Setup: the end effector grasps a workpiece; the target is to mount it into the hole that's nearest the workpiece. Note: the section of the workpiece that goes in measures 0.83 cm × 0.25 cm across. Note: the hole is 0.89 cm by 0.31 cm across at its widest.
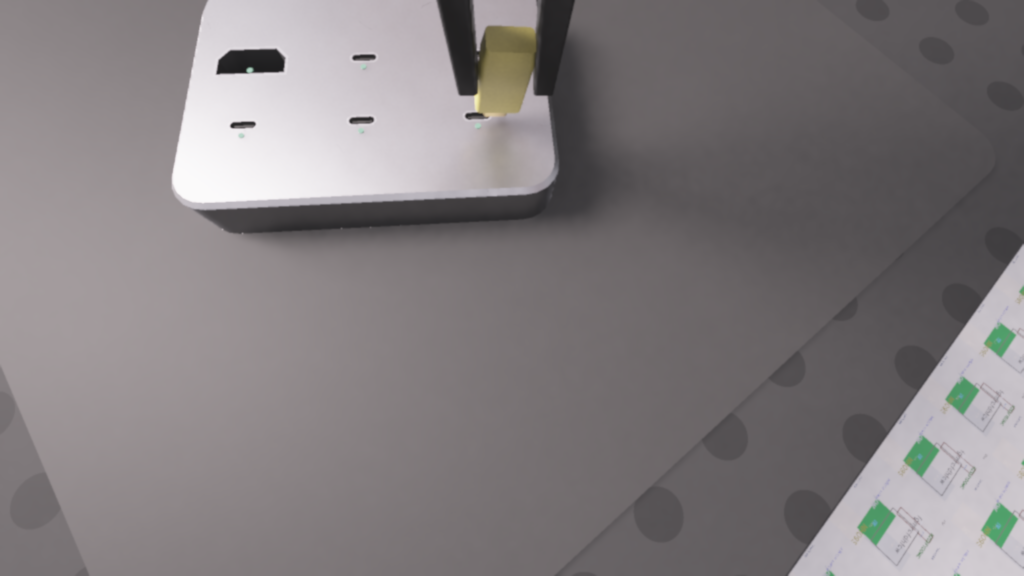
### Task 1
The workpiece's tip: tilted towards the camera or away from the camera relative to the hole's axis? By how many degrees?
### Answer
Away, 10°
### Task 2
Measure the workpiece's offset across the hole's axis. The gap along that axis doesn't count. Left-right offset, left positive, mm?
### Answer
-6.1 mm
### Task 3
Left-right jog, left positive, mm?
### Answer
6.1 mm
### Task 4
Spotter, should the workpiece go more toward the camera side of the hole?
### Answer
No
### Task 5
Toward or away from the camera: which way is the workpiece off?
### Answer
Toward the camera
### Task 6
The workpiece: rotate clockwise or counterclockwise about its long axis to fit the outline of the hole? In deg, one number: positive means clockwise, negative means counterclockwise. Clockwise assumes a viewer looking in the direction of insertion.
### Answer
+1
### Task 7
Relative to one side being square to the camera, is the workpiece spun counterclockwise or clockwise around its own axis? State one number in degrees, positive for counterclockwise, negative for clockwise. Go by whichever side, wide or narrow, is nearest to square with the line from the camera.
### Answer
+15
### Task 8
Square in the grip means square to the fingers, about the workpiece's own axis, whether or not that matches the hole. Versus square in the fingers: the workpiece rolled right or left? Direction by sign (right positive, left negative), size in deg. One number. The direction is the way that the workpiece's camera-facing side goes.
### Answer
+4
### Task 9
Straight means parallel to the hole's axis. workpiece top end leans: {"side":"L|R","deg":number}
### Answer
{"side":"R","deg":6}
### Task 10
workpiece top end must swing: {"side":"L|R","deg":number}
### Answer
{"side":"L","deg":6}
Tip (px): (494, 113)
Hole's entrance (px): (477, 115)
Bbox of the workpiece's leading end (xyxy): [482, 109, 506, 116]
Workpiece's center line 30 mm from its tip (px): (507, 54)
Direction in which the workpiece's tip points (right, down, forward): [-0.14, 0.13, 0.98]
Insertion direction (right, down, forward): [-0.03, 0.29, 0.96]
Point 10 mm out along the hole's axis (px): (476, 95)
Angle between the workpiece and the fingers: 14°
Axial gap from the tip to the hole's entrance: 2.9 mm
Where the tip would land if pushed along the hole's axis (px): (494, 119)
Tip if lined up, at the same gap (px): (477, 110)
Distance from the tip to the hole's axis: 6.3 mm
